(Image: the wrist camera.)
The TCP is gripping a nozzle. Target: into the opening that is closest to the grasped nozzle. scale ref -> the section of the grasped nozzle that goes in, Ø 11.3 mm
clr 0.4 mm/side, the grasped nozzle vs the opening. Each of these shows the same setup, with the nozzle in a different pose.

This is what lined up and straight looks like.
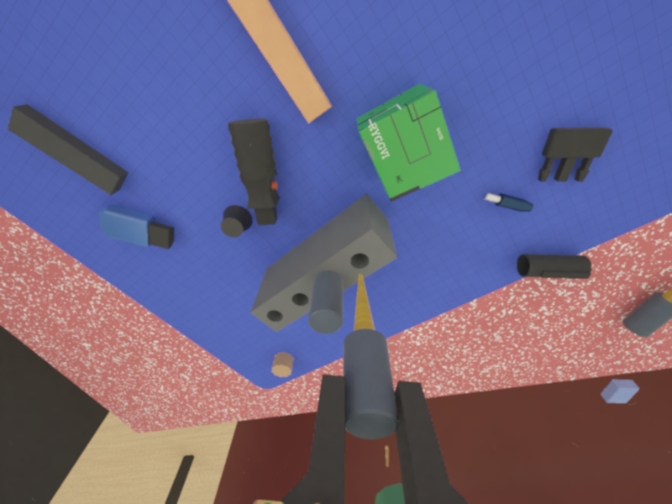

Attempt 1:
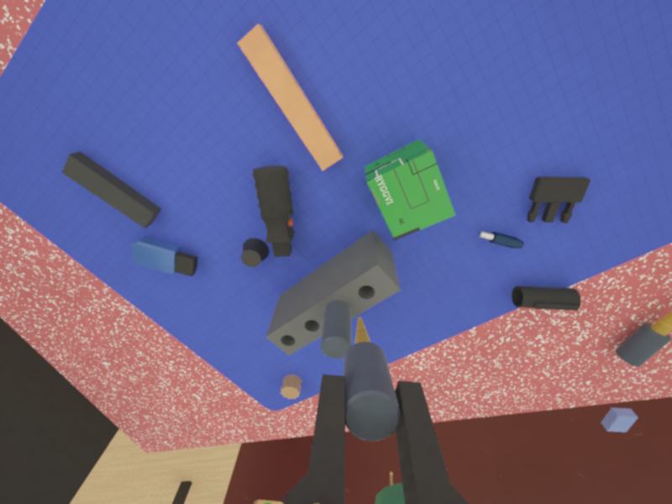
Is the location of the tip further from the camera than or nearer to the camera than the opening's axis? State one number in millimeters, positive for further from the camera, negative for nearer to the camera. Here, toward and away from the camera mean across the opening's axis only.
-1
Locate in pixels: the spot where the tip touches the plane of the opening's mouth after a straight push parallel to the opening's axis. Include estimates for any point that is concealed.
[358, 291]

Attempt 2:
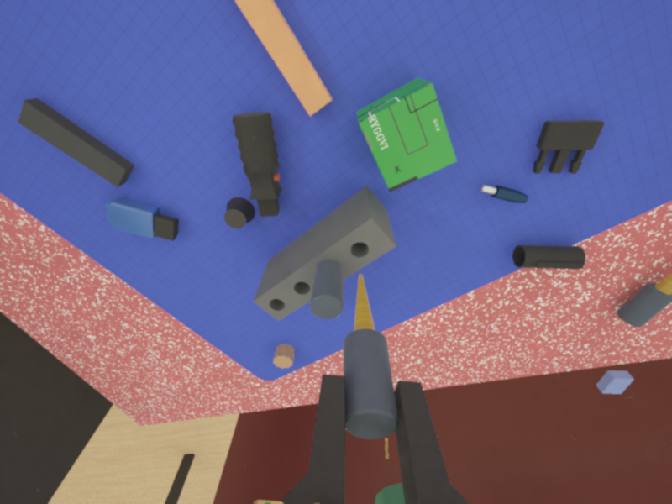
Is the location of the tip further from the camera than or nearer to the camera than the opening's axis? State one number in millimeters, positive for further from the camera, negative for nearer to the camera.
2
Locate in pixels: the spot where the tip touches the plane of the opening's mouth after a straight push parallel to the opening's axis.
[359, 253]

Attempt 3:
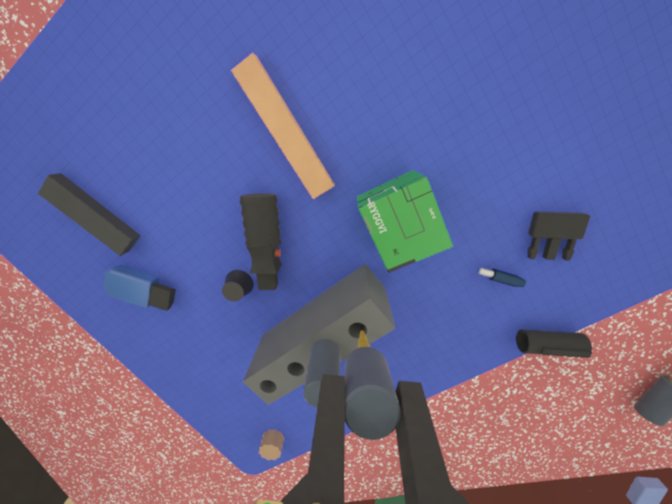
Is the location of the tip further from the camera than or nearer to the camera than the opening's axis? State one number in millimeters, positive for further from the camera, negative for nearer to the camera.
0
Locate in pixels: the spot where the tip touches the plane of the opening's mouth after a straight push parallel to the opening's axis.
[362, 331]

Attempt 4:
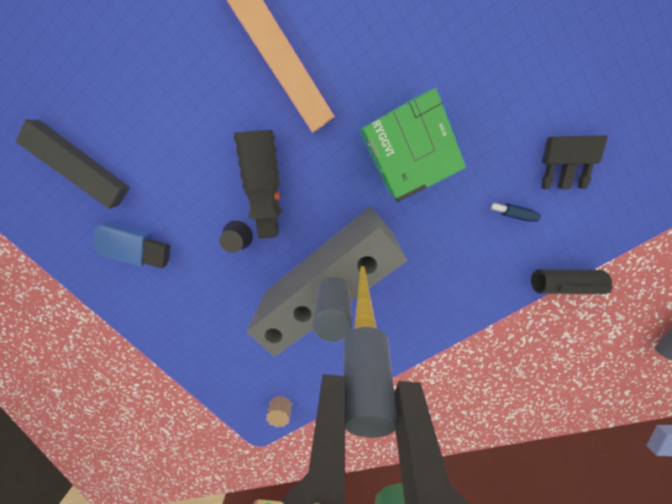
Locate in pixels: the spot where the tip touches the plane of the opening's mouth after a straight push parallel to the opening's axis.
[362, 265]

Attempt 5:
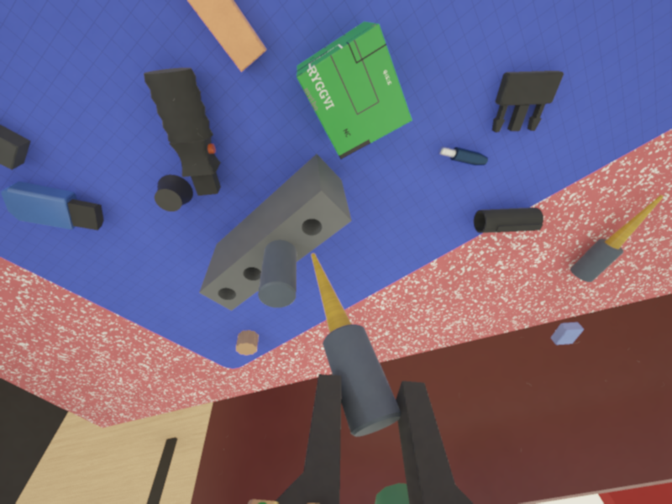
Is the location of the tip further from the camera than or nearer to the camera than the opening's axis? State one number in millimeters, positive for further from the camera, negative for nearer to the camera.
5
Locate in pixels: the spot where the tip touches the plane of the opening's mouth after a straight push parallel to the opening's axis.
[311, 234]
